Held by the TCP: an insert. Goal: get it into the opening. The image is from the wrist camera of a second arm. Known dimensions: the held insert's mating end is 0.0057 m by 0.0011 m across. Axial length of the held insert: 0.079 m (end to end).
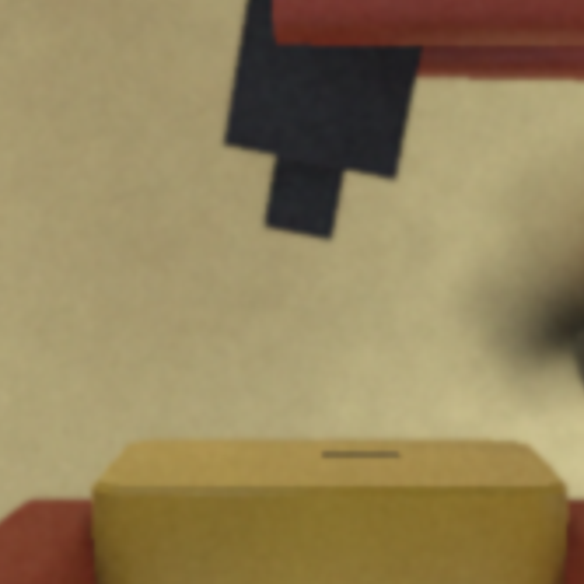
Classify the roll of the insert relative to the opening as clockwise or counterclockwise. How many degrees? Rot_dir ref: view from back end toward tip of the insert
0°
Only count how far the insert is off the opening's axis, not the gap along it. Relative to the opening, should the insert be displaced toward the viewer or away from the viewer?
Away from the viewer
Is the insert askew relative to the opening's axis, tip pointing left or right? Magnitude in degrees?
left, 11°
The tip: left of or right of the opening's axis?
left
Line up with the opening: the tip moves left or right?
right
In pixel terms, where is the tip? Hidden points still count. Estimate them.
(297, 234)
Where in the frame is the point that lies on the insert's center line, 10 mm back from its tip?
(320, 104)
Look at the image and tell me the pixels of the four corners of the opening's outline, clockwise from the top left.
(324, 452), (396, 452), (398, 456), (324, 456)
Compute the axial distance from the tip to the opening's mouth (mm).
19.0 mm
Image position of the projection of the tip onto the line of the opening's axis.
(362, 233)
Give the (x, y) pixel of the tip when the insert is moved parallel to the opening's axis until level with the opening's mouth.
(298, 466)
